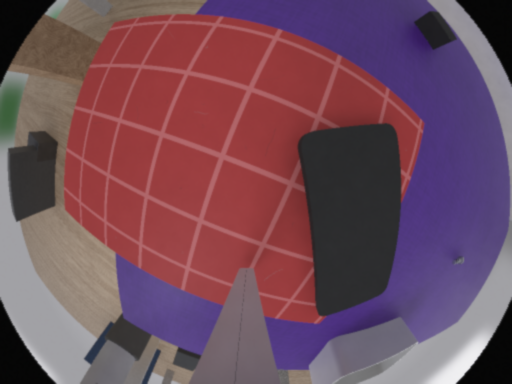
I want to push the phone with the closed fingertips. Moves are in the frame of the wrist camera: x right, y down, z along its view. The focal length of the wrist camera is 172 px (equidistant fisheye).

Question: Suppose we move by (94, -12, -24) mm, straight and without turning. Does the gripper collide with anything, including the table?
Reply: No.

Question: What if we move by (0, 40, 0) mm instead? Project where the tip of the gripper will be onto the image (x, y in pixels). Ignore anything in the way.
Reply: (247, 311)

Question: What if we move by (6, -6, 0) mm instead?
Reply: (255, 262)

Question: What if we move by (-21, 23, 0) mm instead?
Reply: (220, 294)
